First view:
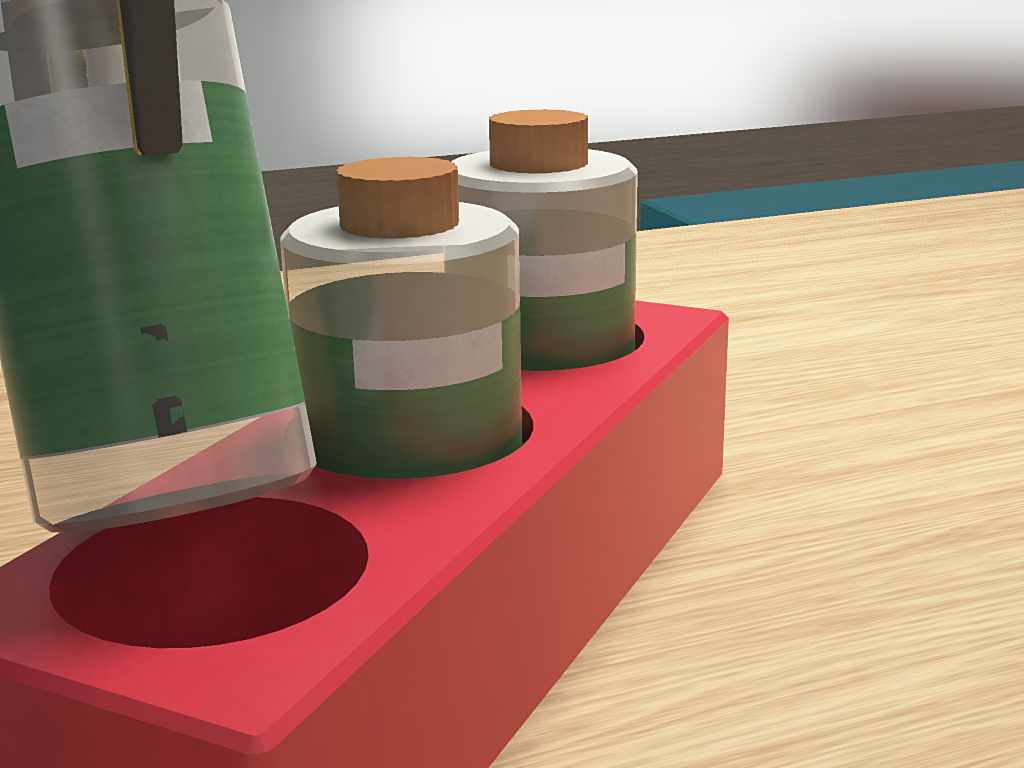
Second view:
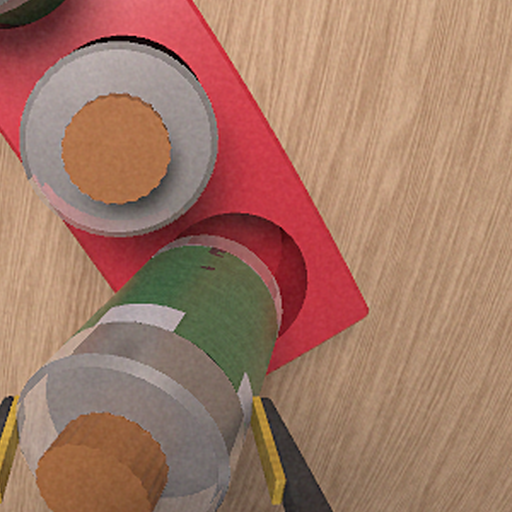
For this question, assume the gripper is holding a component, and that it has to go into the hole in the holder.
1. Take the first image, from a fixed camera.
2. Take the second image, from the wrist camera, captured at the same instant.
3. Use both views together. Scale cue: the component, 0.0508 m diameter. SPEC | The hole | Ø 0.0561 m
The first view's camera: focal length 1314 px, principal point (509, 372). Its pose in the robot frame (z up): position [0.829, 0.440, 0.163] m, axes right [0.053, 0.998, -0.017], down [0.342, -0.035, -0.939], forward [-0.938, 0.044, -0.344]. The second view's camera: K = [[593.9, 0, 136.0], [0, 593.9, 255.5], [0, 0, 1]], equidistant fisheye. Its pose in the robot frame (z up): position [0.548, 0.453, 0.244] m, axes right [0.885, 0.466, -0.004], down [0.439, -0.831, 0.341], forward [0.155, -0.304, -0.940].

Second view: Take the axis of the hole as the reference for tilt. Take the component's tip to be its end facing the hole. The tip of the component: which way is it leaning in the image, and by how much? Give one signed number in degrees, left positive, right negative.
-18°
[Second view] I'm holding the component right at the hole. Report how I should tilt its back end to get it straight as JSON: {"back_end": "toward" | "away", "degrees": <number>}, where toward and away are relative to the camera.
{"back_end": "away", "degrees": 7}
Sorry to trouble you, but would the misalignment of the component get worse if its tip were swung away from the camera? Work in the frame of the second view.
Yes
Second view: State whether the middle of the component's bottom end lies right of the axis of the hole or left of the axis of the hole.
left
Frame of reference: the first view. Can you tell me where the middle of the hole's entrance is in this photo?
(212, 564)
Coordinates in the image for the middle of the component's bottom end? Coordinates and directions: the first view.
(180, 501)
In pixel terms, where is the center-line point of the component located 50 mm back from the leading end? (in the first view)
(127, 230)
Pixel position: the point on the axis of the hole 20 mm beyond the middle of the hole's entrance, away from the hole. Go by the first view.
(201, 462)
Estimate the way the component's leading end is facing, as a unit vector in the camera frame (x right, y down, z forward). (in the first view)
[0.18, 0.98, 0.05]
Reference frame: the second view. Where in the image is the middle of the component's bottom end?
(209, 304)
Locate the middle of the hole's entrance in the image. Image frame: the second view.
(232, 288)
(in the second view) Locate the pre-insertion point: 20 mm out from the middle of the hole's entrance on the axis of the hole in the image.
(240, 312)
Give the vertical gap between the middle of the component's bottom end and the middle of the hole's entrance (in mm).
9.4 mm
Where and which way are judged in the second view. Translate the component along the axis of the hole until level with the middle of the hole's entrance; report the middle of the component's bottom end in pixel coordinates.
(206, 293)
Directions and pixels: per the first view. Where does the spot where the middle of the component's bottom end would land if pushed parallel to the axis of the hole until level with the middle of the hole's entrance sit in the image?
(185, 547)
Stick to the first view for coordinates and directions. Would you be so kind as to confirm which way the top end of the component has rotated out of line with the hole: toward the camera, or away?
Away
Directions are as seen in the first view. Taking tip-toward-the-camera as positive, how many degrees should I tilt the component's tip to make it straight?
-19 degrees
